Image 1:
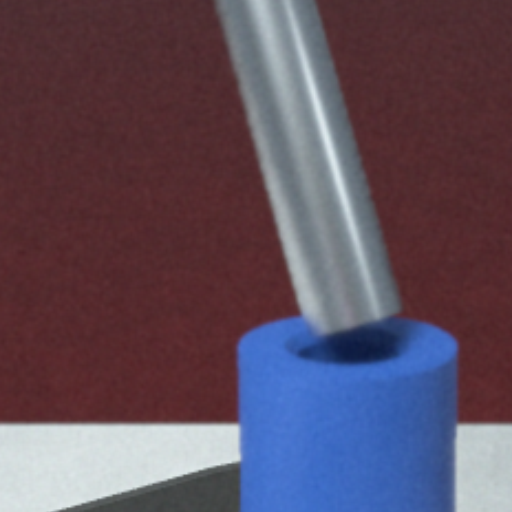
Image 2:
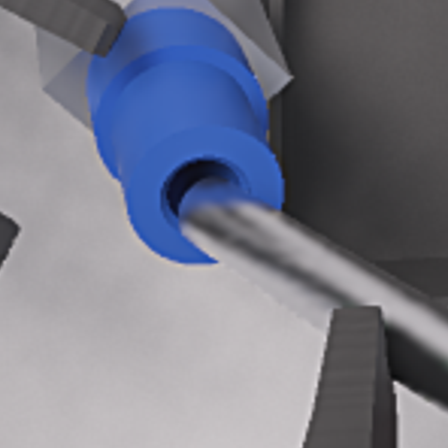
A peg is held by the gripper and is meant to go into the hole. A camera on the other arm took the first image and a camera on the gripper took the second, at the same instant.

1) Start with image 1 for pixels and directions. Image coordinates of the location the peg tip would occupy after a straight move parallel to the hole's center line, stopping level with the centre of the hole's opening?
(356, 342)
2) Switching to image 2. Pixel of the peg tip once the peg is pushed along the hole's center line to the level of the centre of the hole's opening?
(207, 204)
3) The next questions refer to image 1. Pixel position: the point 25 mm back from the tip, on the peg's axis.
(274, 39)
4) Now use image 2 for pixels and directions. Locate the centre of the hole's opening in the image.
(205, 197)
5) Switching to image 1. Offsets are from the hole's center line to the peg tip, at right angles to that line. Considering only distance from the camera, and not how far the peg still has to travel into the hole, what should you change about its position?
Move it closer to the camera
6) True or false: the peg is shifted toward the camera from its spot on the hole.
False
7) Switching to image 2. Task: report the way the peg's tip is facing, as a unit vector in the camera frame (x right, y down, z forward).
[-0.61, -0.17, 0.78]
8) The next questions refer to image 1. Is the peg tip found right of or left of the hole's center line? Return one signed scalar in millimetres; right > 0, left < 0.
+0.7
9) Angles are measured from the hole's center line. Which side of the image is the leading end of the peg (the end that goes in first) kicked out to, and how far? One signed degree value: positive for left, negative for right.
-16°
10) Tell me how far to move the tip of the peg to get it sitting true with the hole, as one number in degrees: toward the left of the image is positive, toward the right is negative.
16°
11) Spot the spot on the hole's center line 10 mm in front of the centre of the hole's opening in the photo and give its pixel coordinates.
(347, 228)
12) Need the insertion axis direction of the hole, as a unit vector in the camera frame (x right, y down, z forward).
[0.01, 0.99, 0.16]
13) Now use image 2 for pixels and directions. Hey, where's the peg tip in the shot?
(210, 211)
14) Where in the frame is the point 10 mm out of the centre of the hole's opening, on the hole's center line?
(220, 241)
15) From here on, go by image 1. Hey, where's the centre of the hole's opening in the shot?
(347, 344)
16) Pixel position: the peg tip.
(356, 323)
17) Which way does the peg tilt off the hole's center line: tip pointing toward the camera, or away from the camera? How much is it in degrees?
toward, 14 degrees
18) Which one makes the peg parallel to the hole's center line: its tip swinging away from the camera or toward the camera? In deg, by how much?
away, 14 degrees
